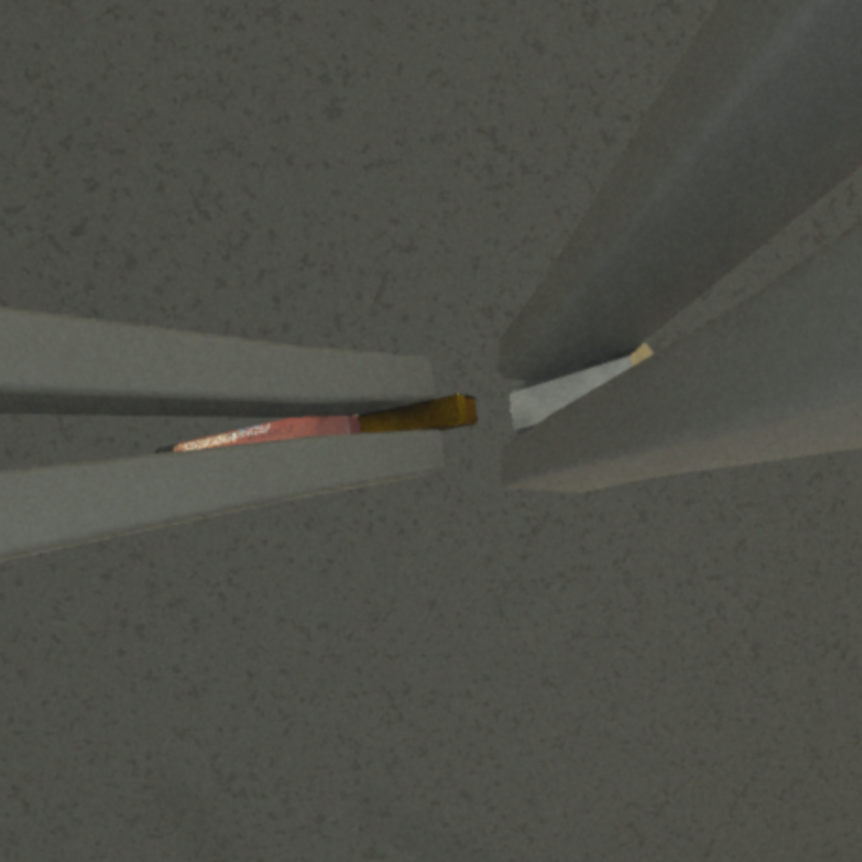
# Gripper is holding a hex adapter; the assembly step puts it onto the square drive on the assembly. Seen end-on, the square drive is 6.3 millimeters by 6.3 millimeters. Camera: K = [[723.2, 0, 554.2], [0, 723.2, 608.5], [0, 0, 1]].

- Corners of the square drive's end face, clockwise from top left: (462, 395), (475, 397), (479, 421), (465, 420)
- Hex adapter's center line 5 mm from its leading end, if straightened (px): (549, 412)
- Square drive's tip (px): (470, 408)
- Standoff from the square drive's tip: 10 mm
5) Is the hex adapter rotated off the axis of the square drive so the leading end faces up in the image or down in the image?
Down
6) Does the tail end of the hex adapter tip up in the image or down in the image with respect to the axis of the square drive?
Up
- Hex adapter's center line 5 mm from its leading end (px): (547, 411)
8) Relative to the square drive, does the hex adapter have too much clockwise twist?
Yes.
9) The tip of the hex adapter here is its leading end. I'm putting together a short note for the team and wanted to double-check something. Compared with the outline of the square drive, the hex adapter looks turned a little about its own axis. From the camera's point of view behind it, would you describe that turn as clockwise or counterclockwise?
Clockwise
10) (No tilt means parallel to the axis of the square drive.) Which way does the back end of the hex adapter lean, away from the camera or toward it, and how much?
Toward the camera, 6.9 degrees.
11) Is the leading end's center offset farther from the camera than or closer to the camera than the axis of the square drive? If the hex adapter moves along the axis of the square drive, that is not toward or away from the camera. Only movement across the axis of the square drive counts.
Farther
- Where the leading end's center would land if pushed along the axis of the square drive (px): (490, 423)
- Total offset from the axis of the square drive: 8 mm
